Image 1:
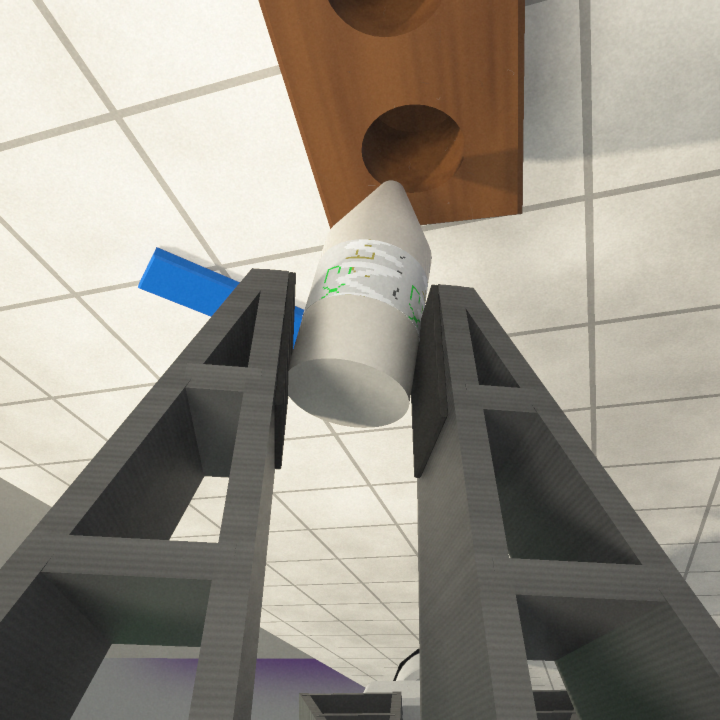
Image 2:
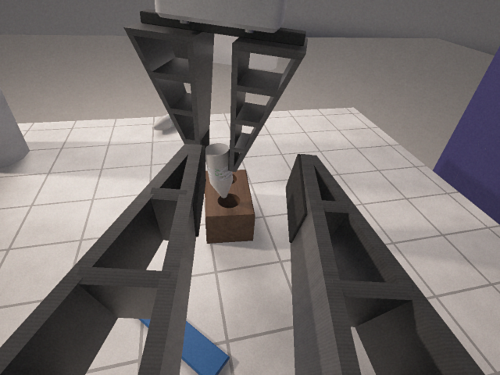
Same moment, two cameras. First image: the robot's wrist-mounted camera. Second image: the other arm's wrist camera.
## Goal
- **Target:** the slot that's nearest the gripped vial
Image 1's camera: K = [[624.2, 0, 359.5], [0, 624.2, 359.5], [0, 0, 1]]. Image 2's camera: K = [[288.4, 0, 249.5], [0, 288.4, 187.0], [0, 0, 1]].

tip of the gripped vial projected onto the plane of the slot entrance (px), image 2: [224, 202]
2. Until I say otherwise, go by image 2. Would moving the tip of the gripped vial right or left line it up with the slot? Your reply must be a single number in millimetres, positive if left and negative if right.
-4
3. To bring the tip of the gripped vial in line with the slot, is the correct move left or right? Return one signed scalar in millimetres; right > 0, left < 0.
4
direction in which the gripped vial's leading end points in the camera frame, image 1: [0.18, -0.81, 0.56]
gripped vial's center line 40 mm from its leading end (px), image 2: [217, 153]
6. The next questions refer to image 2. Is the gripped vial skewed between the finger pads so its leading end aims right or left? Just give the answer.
right
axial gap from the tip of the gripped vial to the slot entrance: 7 mm
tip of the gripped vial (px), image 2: [224, 196]
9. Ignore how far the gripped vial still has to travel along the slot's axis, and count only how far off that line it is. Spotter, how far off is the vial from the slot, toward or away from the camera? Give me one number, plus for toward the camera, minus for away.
+3 mm
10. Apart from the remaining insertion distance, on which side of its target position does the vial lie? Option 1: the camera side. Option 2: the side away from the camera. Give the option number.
1
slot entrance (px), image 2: [228, 200]
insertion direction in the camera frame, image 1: [0.06, -0.81, 0.58]
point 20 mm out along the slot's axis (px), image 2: [229, 181]
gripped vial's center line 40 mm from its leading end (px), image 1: [350, 376]
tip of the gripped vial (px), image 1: [392, 190]
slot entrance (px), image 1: [413, 151]
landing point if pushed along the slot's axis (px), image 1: [393, 165]
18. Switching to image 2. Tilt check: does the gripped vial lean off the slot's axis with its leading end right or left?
right
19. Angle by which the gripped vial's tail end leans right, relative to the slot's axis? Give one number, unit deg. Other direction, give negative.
-7
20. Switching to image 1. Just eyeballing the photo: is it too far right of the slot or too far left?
It's too far left.
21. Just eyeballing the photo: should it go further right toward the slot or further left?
It should go further right.
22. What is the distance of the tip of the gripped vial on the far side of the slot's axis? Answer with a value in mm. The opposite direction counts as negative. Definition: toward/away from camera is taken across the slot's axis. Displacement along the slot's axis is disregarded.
3
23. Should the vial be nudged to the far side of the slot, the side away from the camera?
No
